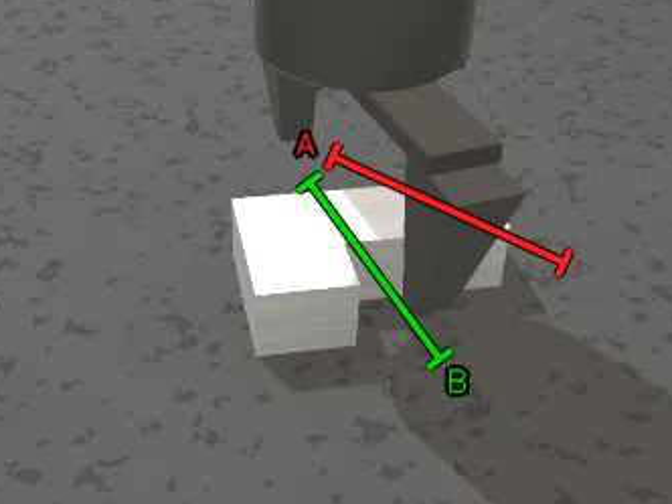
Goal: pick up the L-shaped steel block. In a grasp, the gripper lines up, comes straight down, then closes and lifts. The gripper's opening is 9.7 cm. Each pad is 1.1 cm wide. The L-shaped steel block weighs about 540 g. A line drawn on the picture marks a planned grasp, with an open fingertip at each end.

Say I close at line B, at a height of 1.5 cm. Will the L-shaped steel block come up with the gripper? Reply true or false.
true
